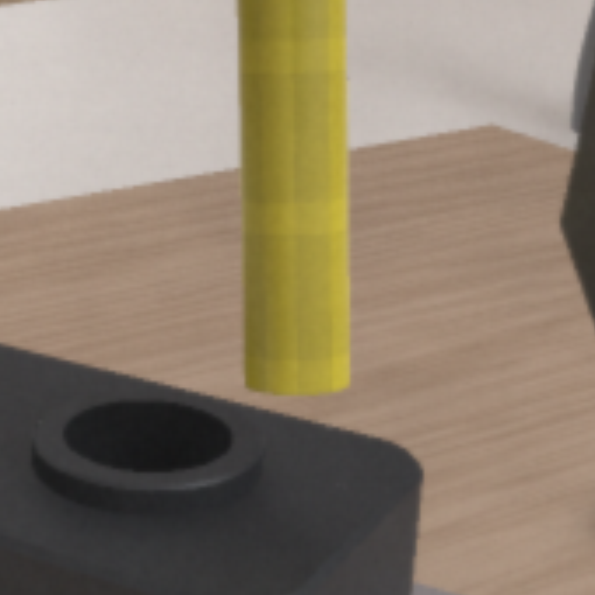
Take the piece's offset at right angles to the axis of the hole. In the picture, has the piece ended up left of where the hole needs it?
No

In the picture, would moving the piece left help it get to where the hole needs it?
Yes

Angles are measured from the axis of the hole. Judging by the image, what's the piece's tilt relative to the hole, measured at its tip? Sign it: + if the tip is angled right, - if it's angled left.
4°

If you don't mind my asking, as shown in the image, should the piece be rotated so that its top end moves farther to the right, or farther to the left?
Its top end should move 4° farther to the right.

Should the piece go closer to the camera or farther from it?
Farther

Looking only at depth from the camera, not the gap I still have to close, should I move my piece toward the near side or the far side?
Toward the far side.

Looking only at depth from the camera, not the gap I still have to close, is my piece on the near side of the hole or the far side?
It's on the near side.

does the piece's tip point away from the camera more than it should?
no

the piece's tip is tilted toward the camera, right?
yes

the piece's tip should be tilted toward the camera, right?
no
